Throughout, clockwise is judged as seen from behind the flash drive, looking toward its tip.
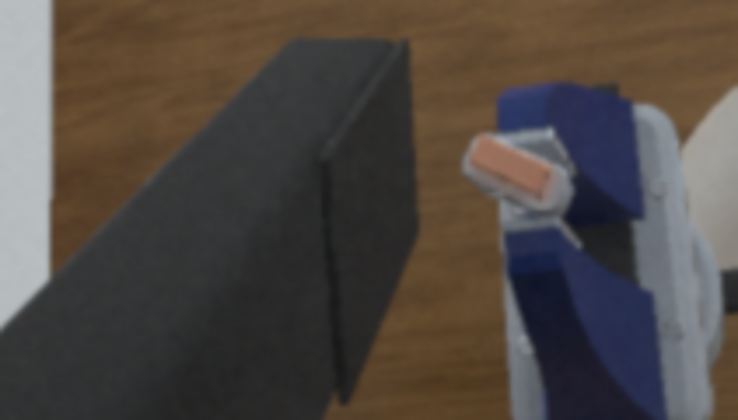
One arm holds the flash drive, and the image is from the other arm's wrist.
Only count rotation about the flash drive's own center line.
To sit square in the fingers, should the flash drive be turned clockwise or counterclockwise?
Clockwise
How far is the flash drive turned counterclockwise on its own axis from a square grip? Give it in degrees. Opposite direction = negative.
+31
